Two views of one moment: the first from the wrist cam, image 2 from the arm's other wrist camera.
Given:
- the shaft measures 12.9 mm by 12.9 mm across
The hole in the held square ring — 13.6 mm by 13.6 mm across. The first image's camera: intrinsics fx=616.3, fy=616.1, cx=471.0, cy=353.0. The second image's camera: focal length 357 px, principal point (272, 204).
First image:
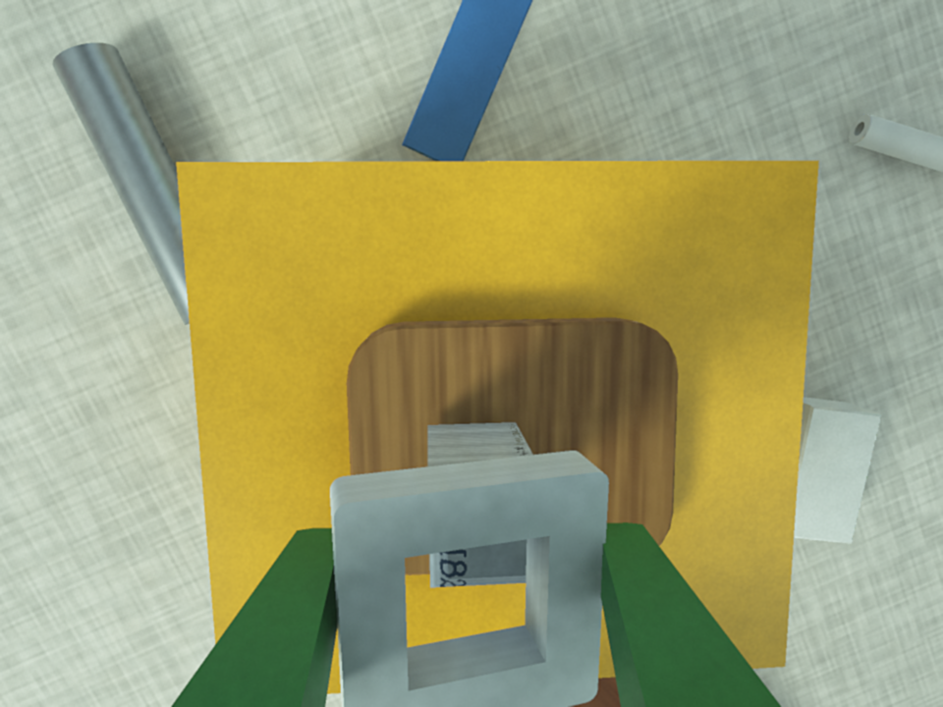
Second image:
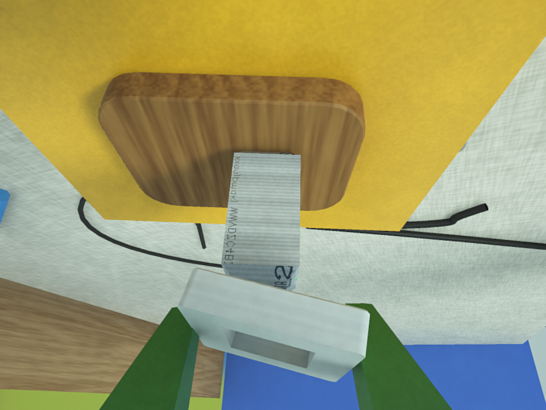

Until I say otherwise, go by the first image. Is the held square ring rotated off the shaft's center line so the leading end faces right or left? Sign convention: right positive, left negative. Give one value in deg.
-11
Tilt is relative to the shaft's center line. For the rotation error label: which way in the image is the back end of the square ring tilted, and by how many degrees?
Right, 11°
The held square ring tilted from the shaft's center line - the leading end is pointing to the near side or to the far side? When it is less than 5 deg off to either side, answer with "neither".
near side
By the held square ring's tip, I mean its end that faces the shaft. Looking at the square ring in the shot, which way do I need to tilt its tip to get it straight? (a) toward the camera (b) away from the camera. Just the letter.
b
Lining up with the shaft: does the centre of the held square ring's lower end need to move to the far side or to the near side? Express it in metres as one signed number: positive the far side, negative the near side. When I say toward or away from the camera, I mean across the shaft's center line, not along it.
-0.0014
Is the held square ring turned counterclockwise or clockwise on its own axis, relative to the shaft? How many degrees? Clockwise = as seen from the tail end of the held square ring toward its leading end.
0 deg
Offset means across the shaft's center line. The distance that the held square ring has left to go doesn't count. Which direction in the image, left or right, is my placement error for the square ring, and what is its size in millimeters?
Left, 3.3 mm
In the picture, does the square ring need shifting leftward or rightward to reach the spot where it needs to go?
It needs shifting rightward.
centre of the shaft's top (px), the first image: (488, 539)
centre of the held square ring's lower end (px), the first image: (463, 578)
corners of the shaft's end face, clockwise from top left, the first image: (446, 501), (528, 498), (528, 575), (448, 579)
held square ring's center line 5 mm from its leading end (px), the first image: (477, 608)
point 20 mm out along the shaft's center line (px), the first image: (513, 654)
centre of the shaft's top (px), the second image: (260, 287)
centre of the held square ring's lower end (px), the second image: (277, 314)
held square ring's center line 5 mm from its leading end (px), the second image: (269, 344)
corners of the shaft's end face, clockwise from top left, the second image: (233, 279), (286, 281), (285, 295), (237, 293)
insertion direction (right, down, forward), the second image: [0.04, -0.88, 0.48]
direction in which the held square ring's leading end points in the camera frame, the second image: [0.25, -0.81, 0.53]
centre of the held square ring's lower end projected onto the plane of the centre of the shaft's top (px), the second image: (278, 285)
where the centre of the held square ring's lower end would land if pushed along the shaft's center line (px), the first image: (460, 556)
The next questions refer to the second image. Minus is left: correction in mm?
-3.0 mm
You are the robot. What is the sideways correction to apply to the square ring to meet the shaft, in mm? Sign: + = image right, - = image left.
-3.0 mm
